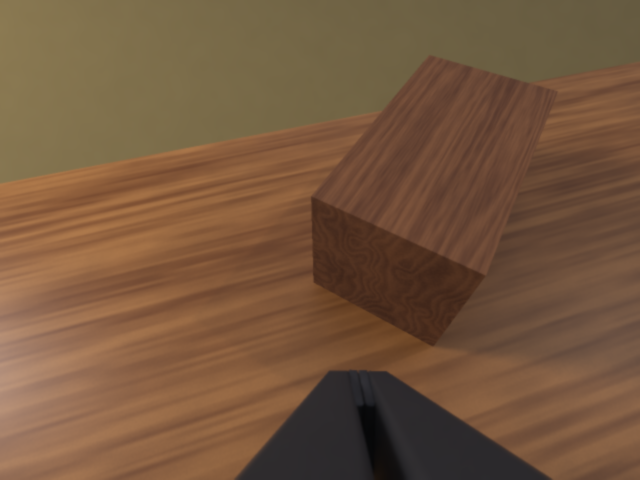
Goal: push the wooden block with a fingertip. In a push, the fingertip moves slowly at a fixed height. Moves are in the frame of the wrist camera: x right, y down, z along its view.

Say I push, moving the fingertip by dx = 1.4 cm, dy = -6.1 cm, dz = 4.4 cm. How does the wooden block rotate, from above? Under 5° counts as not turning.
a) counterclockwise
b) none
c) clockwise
c

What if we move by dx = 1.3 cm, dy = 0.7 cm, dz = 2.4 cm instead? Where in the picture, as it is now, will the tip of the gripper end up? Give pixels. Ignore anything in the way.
(388, 388)

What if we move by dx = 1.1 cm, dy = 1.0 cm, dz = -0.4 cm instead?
(401, 445)

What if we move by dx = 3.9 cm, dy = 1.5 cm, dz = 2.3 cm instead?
(466, 414)

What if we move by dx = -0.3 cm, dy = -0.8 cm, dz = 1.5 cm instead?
(341, 355)
